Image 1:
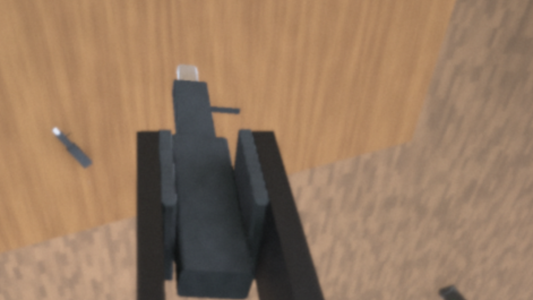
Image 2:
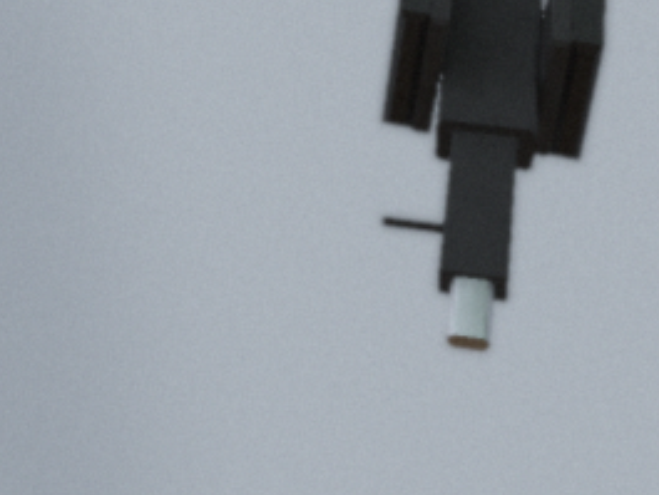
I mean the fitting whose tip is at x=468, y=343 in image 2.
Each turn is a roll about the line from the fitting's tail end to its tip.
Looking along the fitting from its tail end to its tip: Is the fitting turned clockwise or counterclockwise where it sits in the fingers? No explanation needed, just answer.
Clockwise

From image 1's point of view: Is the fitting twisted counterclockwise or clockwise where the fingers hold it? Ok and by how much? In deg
Clockwise, 5.4 degrees

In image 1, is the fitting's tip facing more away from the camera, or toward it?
Away
